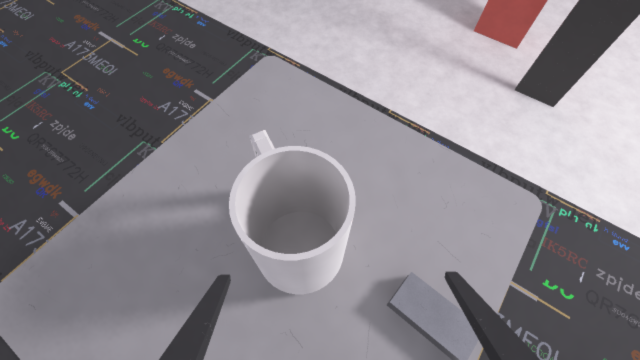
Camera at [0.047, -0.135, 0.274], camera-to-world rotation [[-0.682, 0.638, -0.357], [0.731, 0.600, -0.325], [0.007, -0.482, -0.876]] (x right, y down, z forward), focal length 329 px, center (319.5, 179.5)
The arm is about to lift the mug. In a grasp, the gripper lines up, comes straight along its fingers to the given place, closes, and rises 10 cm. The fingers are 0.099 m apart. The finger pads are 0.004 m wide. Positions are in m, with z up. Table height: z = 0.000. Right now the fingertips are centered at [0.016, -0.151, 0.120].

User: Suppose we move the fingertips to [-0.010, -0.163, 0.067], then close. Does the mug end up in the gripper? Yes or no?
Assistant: No
